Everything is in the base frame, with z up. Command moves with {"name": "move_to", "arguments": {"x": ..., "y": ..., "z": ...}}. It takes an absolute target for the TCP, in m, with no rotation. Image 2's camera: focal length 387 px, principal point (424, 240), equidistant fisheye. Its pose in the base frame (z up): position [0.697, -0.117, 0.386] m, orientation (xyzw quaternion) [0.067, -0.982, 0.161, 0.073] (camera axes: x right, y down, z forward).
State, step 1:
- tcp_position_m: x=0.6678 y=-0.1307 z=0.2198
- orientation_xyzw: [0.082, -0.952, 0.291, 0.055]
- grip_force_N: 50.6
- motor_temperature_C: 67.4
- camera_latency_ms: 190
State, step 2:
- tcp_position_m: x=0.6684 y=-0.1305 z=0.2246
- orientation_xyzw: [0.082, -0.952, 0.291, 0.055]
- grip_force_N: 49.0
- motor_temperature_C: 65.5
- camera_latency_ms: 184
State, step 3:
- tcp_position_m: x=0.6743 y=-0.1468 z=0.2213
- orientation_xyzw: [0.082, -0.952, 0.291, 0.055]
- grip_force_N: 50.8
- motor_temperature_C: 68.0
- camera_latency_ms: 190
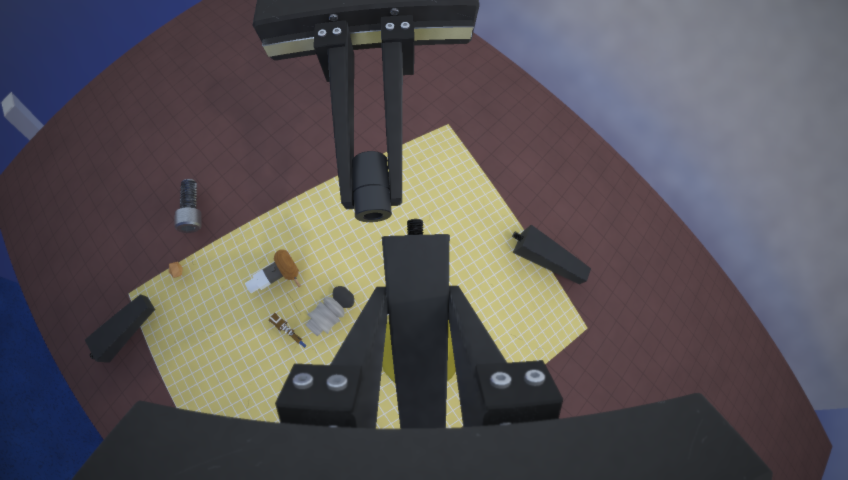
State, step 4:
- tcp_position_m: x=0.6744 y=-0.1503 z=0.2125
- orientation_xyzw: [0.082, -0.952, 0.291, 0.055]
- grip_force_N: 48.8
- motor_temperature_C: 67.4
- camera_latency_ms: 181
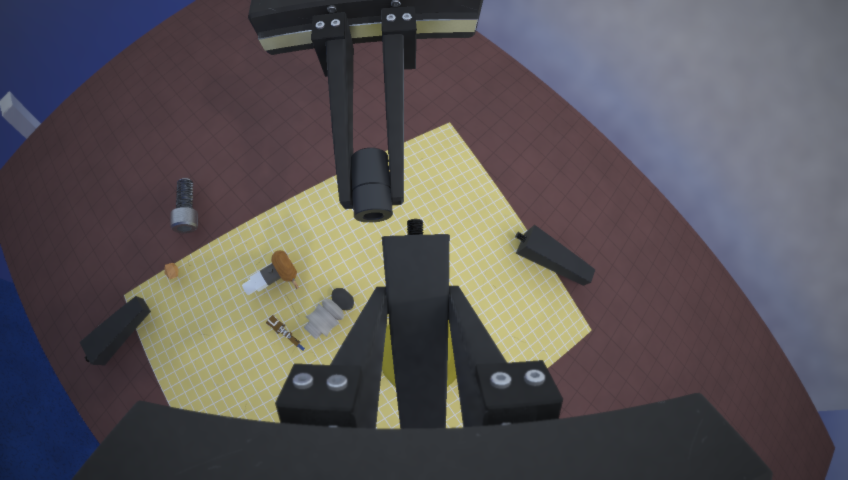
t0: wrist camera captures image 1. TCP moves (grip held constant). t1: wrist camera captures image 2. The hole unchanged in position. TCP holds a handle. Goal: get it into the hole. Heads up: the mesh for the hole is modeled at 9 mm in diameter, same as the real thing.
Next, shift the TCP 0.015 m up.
{"name": "move_to", "arguments": {"x": 0.6744, "y": -0.1503, "z": 0.2275}}

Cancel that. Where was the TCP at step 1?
x=0.6678 y=-0.1307 z=0.2198
